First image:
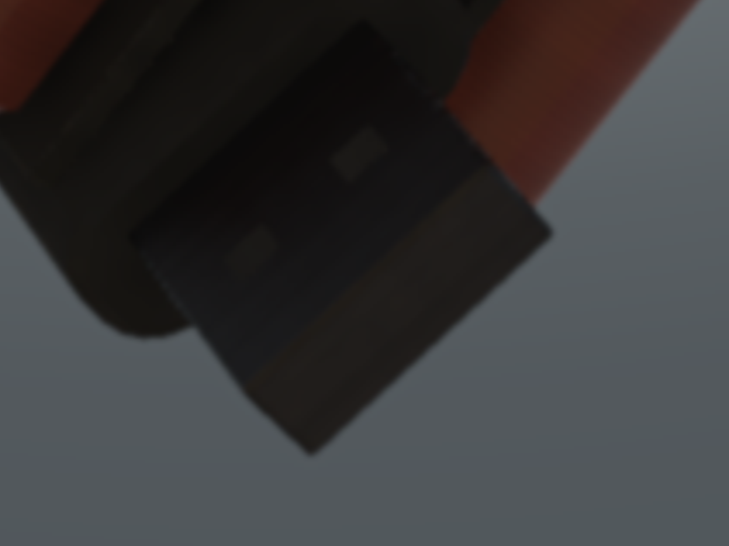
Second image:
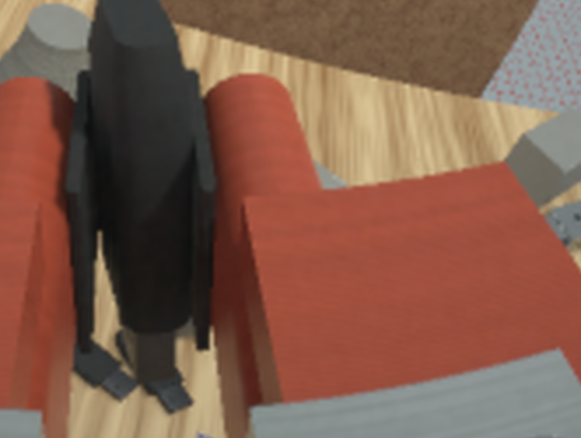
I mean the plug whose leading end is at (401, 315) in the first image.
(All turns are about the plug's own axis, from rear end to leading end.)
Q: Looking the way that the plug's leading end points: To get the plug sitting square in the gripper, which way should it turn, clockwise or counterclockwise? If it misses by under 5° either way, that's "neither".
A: Clockwise
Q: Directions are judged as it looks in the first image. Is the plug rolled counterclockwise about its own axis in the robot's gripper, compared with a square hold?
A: No
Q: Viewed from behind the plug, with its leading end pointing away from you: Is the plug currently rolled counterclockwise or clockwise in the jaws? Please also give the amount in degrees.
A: 11° counterclockwise
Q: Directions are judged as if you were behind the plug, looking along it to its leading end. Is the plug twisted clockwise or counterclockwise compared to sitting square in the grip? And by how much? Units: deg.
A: 11° counterclockwise
